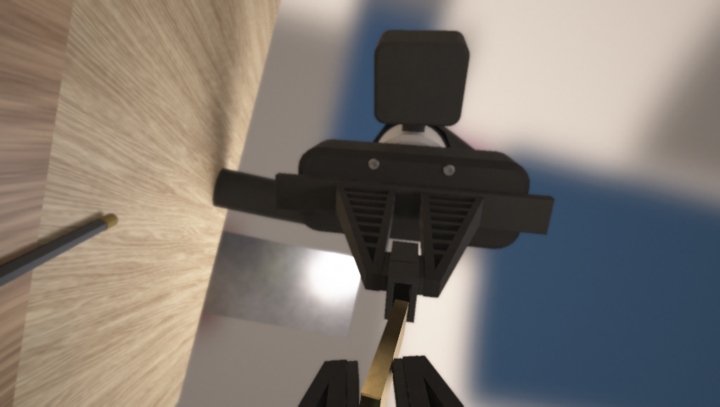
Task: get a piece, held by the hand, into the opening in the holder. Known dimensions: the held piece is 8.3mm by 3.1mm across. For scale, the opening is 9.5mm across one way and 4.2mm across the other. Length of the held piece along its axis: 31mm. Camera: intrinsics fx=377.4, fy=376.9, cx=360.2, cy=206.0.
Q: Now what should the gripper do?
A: Tilt the piece's back end 7 degrees to the right and 5 degrees further from the camera, pivoting on its tip. Shift the piece 2.4 mm further from the camera. Then slide it straight in.
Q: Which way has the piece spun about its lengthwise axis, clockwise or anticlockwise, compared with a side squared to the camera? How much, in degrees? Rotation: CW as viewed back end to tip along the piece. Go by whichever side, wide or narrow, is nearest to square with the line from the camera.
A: anticlockwise, 8 degrees
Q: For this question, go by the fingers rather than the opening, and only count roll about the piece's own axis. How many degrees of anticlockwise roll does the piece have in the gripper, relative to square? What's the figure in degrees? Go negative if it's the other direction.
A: -9
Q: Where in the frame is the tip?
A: (399, 316)
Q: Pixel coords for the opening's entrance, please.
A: (401, 300)
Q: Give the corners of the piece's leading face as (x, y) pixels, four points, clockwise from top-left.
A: (395, 298), (409, 301), (404, 334), (391, 331)
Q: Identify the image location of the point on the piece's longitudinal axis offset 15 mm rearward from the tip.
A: (387, 355)
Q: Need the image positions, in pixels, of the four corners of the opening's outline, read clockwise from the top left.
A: (394, 282), (411, 284), (407, 317), (391, 315)
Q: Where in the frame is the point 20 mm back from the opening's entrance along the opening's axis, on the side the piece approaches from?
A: (397, 352)
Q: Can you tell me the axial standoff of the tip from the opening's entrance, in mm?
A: 10.8 mm
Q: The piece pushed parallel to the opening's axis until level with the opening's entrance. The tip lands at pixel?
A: (401, 292)
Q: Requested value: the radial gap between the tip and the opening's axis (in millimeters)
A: 2.4 mm
